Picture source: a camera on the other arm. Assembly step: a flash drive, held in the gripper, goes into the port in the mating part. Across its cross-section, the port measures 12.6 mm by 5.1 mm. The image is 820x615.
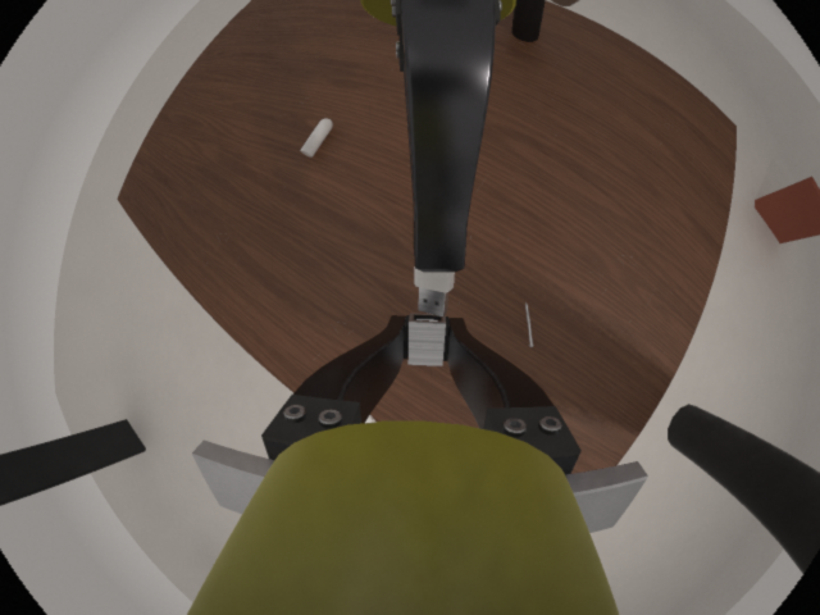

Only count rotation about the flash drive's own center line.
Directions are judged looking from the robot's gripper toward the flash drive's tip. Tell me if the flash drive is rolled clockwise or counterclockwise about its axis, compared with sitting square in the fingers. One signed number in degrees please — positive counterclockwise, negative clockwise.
-28.4
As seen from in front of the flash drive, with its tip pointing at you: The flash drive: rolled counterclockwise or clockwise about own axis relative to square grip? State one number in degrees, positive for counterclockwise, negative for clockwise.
28.4
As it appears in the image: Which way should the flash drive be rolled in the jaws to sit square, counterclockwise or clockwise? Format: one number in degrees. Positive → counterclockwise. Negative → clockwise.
28.4
